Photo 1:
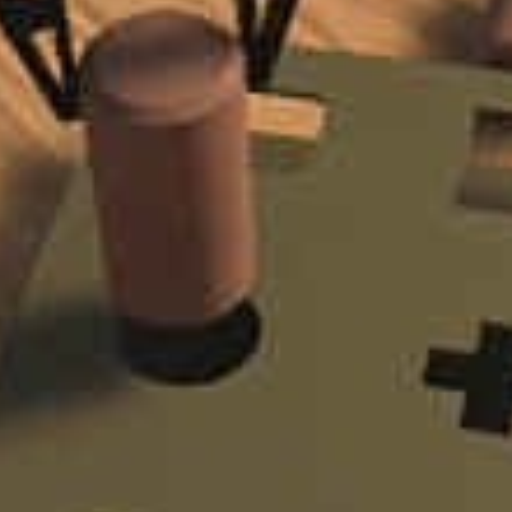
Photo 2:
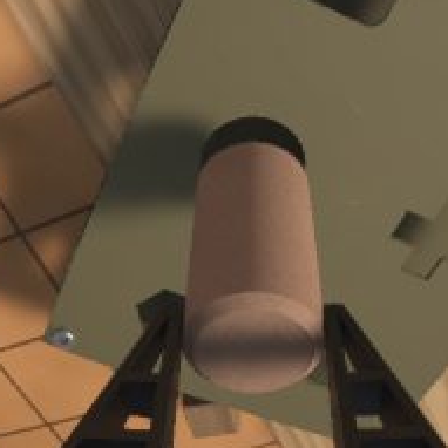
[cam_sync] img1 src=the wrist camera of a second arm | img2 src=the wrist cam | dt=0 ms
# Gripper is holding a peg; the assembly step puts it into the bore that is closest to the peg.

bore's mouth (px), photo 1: x=188, y=330
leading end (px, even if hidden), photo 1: x=181, y=276
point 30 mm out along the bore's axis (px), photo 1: x=174, y=205
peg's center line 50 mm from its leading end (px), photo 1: x=159, y=59
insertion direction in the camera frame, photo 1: [0.04, 0.49, 0.87]
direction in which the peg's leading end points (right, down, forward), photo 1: [0.02, 0.43, 0.90]
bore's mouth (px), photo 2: x=252, y=164
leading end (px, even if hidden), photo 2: x=252, y=185
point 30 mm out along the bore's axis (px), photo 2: x=253, y=234
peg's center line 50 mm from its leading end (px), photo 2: x=253, y=350
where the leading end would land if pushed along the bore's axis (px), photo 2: x=252, y=159
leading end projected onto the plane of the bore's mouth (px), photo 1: x=186, y=325

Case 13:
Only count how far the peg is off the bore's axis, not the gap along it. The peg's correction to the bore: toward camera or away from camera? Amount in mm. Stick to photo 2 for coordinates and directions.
Away from camera, 1.3 mm.

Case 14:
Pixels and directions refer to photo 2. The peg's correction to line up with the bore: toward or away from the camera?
Away

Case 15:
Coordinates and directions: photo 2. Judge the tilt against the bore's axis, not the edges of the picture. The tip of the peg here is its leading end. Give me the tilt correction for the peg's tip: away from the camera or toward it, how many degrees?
Away from the camera, 4°
